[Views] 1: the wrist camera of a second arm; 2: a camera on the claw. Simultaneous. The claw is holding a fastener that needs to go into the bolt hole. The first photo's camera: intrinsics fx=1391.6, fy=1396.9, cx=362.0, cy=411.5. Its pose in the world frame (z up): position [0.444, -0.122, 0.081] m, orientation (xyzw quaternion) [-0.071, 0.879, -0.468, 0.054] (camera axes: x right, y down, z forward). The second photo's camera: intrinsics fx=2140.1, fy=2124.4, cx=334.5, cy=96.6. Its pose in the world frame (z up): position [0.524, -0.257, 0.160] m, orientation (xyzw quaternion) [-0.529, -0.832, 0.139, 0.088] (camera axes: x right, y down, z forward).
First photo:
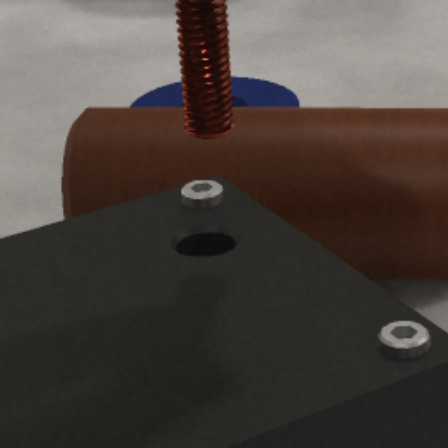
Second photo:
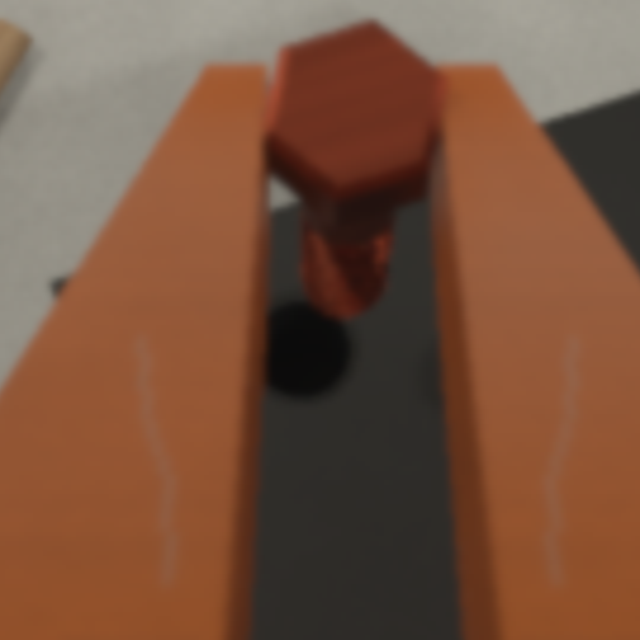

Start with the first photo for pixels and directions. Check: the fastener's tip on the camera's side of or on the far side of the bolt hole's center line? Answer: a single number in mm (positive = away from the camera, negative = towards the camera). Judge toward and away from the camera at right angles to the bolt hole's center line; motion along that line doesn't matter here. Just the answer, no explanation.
-3
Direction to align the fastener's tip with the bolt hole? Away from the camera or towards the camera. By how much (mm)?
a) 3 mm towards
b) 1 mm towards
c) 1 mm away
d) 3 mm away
d
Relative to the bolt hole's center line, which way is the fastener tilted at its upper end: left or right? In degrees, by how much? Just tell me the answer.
right, 1.6 deg
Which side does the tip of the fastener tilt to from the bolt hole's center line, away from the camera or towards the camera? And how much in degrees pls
away, 0.6 deg
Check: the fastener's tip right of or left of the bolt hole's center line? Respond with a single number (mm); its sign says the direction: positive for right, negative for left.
2
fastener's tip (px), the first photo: (209, 129)
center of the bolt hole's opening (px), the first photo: (205, 240)
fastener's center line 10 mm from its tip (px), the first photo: (204, 47)
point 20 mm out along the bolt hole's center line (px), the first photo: (190, 89)
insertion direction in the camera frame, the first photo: [0.03, 0.83, 0.56]
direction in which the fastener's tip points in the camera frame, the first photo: [0.00, 0.83, 0.56]
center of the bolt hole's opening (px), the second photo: (300, 347)
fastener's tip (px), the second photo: (344, 277)
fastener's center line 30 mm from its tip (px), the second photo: (353, 132)
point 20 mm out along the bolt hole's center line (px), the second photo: (296, 283)
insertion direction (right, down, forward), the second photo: [0.00, 0.33, 0.95]
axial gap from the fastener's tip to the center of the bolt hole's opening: 16 mm
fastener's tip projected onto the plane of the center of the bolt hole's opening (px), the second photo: (343, 328)
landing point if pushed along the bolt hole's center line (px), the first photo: (220, 250)
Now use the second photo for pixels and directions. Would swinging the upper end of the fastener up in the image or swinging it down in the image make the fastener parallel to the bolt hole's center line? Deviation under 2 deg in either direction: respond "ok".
ok
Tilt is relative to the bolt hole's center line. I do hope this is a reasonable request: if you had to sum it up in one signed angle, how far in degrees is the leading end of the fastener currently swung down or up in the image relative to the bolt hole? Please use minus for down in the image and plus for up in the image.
-1.5°
